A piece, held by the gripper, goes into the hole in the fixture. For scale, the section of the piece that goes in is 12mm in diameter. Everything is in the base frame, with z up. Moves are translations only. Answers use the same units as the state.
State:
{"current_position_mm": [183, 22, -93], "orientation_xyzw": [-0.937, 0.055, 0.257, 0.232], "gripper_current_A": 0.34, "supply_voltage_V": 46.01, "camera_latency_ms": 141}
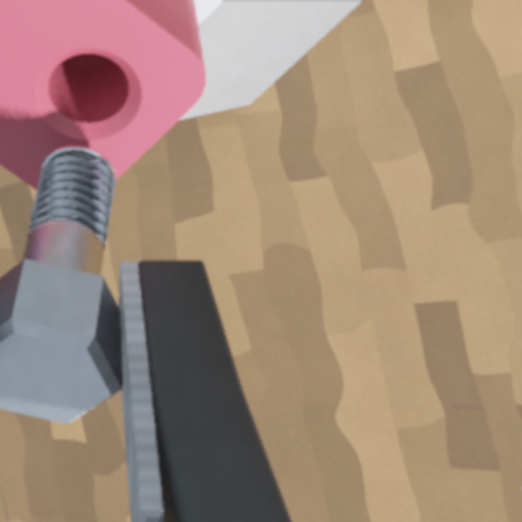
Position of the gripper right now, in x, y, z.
[183, 22, -93]
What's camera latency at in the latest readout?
141 ms
